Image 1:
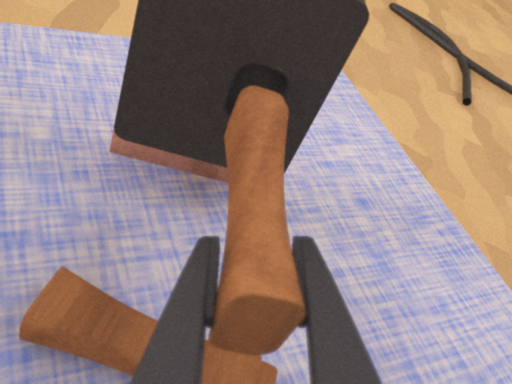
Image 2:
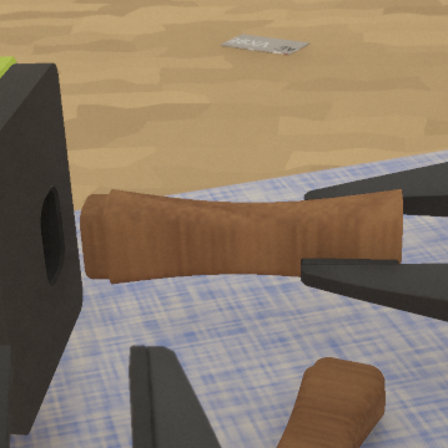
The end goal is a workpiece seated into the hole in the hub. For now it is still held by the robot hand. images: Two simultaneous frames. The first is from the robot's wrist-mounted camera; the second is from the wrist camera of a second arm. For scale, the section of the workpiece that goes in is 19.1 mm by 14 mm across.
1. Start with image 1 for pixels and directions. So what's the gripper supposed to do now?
It's lined up and straight, so push it straight in.
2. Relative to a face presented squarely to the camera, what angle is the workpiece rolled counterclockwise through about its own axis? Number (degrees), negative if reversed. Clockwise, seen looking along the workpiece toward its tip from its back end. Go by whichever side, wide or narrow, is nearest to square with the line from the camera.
-20
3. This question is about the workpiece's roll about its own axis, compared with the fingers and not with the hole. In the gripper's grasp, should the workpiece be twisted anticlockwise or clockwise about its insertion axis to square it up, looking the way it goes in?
Anticlockwise
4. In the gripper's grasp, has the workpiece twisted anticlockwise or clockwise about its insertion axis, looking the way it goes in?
Clockwise
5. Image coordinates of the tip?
[255, 113]
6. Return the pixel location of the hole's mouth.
[255, 97]
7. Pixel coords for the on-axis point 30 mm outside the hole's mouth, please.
[255, 160]
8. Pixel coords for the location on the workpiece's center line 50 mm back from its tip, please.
[255, 242]
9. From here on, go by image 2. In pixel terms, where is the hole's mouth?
[53, 236]
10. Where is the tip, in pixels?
[88, 236]
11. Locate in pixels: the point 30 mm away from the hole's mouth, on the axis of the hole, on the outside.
[176, 238]
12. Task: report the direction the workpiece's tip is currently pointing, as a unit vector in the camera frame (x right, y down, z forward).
[-0.97, -0.02, 0.25]
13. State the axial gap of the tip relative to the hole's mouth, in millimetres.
8.8 mm
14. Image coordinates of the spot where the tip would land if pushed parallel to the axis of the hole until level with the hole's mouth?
[53, 235]
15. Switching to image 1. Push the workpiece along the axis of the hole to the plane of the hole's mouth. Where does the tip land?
[255, 97]
